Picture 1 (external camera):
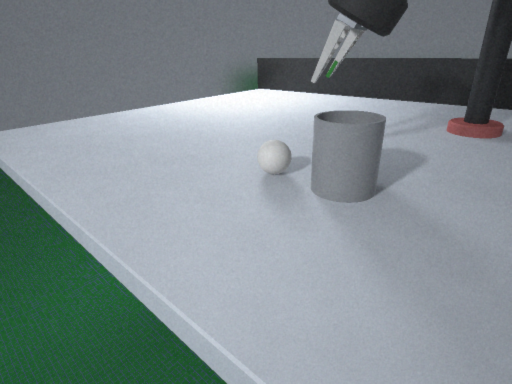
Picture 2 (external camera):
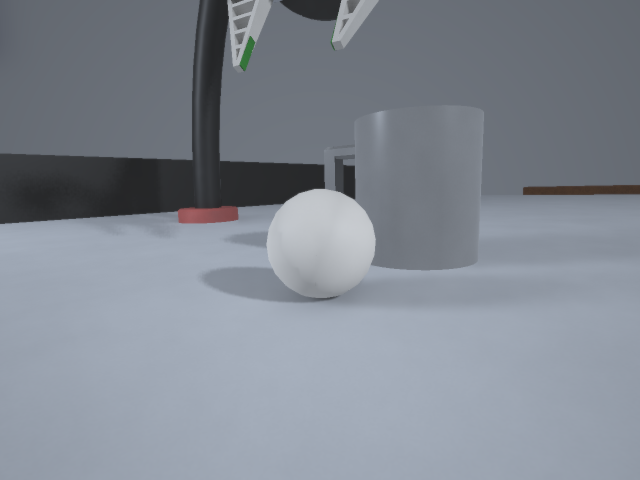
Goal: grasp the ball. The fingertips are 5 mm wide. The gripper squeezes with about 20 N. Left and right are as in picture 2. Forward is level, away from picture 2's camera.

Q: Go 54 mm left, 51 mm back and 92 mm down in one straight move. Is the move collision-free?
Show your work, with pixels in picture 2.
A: Path of the gripper's tip: [284, 58] to [165, 232]
Height above the table: 121 mm to 29 mm
Nothing is in the way.
Answer: Yes.
